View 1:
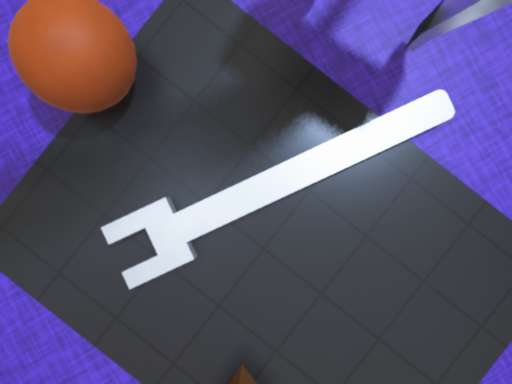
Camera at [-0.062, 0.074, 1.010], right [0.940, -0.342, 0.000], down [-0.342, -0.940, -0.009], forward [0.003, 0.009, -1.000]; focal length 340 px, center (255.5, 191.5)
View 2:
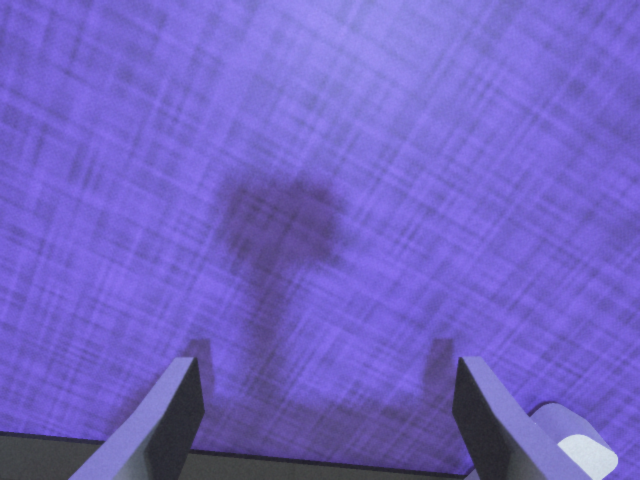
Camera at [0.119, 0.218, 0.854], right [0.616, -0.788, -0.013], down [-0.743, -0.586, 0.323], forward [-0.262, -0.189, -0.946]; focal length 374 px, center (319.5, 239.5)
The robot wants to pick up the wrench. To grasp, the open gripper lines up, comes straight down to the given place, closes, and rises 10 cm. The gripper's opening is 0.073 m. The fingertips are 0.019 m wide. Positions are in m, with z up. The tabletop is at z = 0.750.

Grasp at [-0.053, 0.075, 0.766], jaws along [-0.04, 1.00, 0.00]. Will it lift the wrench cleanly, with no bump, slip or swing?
No
